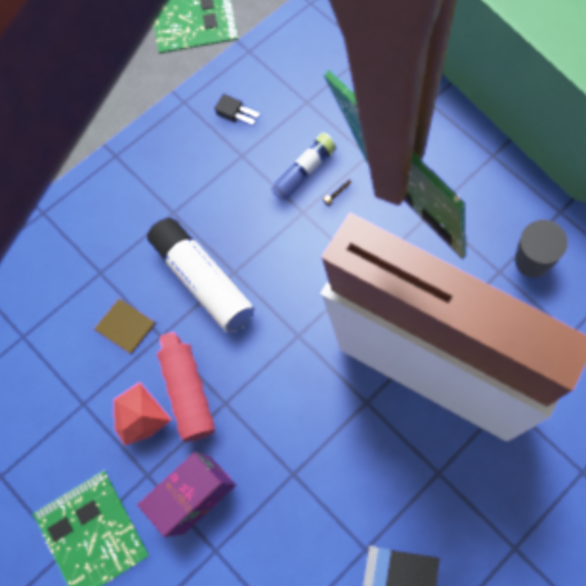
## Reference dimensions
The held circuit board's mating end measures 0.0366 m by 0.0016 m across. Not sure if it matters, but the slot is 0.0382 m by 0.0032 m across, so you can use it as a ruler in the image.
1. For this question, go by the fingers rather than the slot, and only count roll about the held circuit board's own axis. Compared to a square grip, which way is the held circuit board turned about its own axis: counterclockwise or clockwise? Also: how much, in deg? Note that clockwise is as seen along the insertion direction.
Clockwise, 24 degrees

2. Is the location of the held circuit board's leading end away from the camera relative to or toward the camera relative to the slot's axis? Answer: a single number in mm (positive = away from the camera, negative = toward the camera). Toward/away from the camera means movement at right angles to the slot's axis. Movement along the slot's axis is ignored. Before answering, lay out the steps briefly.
Leading end at (417, 211), slot at (398, 272)
Gap along the axis ≈ 29.2 mm
Pushed straight in, it lands at (412, 259)
Its miss has a component of 14.0 px away from the camera
Scale that way ≈ 2.86 px/mm
Offset = 14.0 / 2.86 = 4.9 mm
So: 4.9

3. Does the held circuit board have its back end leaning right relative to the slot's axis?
No

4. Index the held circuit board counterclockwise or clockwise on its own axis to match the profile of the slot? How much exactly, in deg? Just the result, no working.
Counterclockwise, 17 degrees

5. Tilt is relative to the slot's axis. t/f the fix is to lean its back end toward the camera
false
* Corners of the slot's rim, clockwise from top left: (350, 241), (453, 296), (448, 304), (345, 249)
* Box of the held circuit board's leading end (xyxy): [368, 163, 466, 260]
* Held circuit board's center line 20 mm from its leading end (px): (408, 186)
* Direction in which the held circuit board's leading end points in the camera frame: [0.13, -0.01, 0.99]
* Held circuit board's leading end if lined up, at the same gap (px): (400, 226)
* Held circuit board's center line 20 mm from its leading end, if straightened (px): (421, 165)
